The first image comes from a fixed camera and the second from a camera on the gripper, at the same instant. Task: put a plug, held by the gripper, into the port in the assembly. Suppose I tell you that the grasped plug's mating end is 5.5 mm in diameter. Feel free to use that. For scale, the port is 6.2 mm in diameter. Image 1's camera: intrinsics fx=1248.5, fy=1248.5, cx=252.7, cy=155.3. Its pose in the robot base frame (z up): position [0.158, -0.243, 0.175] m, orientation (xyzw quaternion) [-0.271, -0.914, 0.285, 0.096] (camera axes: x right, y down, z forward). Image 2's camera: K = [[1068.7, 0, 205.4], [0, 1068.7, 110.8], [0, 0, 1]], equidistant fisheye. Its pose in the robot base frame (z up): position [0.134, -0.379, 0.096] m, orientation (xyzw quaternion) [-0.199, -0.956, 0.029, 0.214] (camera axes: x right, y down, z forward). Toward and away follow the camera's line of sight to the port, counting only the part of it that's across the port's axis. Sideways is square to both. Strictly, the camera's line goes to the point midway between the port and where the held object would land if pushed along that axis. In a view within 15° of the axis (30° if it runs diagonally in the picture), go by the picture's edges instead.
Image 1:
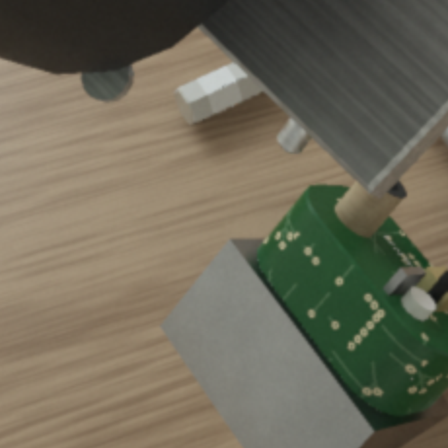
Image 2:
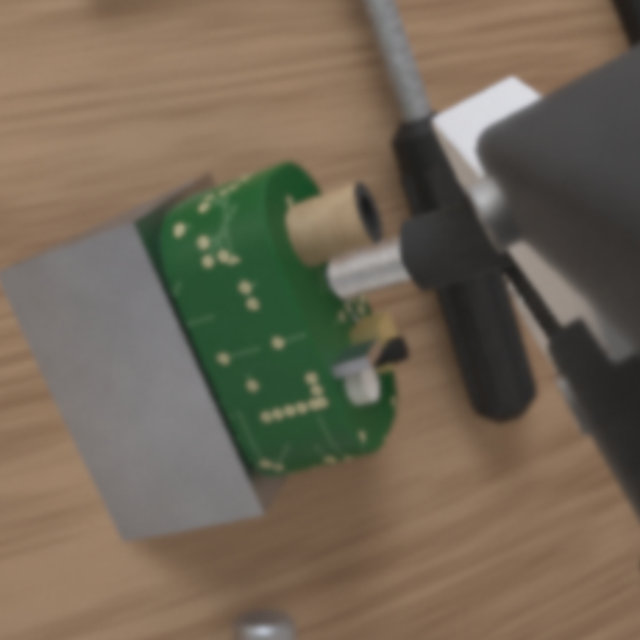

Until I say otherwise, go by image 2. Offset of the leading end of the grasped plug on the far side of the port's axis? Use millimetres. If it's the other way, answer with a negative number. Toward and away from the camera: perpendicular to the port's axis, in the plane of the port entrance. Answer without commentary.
-40.3

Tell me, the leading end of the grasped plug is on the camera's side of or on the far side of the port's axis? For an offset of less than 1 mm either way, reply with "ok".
camera's side

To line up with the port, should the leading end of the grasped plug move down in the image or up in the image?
up

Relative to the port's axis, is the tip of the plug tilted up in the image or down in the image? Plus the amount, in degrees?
2° up

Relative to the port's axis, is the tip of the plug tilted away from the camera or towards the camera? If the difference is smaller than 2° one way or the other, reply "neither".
away

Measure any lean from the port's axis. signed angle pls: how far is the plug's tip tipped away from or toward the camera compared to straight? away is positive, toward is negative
+5°

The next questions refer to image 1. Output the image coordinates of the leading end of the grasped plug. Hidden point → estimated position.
(287, 146)

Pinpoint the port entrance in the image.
(387, 181)

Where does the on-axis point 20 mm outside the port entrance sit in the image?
(444, 112)

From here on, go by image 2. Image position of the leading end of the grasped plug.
(335, 279)

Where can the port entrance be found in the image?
(368, 213)

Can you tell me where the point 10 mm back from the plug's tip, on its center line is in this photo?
(408, 257)

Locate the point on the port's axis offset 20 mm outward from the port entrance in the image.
(485, 171)

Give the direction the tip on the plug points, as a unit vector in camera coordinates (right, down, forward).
[-0.80, 0.32, 0.50]

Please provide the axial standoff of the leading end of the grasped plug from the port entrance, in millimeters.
6.5

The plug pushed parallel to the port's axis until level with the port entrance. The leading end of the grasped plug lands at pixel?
(288, 294)

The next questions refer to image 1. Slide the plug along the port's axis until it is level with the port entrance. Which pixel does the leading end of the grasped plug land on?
(267, 171)
